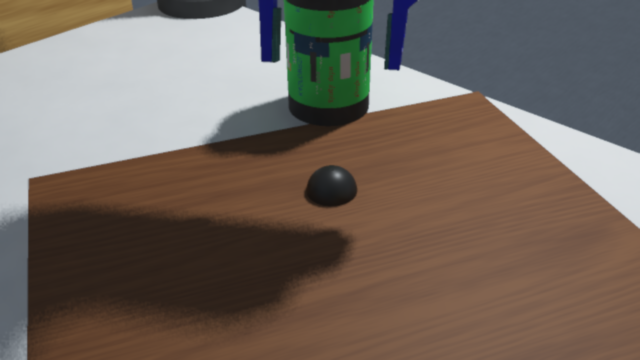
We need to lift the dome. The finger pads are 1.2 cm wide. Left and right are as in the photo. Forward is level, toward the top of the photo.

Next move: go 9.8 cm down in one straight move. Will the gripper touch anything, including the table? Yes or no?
Yes
